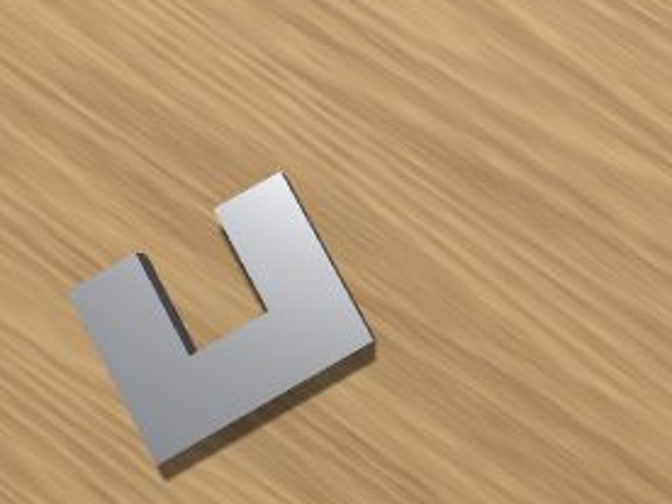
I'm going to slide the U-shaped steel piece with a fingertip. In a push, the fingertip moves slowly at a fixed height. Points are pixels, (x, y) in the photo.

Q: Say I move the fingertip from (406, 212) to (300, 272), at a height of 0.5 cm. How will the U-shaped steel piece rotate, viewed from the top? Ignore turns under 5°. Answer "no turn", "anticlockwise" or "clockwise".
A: no turn
